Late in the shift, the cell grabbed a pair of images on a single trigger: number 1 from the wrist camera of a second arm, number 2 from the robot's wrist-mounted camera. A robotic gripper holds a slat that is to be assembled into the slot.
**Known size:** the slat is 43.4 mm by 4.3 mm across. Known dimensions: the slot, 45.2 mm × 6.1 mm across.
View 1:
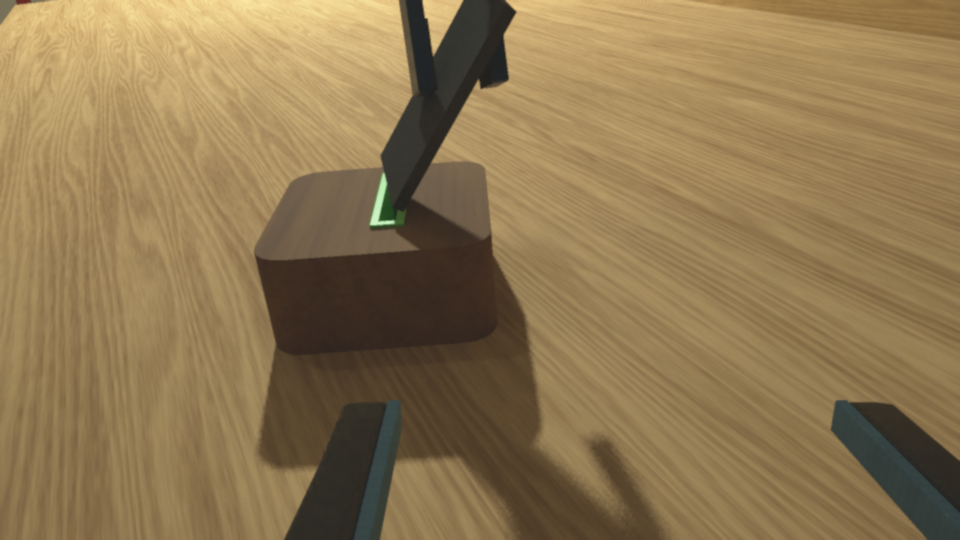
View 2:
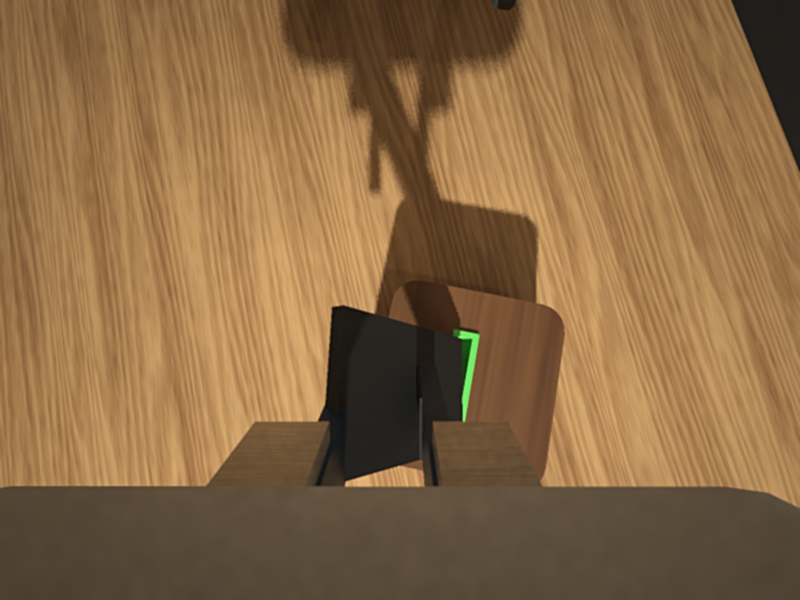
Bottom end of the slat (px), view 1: (390, 182)
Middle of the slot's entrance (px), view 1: (392, 195)
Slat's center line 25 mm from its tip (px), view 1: (423, 123)
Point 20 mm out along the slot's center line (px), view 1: (384, 142)
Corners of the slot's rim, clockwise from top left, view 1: (388, 174), (404, 173), (395, 220), (377, 221)
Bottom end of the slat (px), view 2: (457, 390)
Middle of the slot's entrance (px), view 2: (456, 389)
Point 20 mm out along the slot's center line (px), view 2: (464, 395)
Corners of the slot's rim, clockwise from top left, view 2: (458, 335), (472, 338), (454, 444), (439, 441)
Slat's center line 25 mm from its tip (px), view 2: (428, 390)
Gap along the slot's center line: 5 mm
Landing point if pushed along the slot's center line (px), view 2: (456, 389)
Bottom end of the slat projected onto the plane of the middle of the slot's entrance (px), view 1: (392, 195)
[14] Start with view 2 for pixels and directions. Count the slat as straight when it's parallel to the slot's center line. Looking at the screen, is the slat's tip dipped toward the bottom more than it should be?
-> Yes
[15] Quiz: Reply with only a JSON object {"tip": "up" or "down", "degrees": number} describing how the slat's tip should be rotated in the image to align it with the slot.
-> {"tip": "up", "degrees": 5}
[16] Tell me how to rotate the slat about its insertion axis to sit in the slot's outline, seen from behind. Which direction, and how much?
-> Clockwise, 11 degrees
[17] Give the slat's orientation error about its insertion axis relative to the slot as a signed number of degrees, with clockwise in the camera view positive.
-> -11°
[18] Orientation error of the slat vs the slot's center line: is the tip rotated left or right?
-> Right
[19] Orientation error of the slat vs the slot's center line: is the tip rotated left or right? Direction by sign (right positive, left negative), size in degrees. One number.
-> 33
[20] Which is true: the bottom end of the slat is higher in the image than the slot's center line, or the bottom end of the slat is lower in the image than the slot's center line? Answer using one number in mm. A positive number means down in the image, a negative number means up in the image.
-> 0
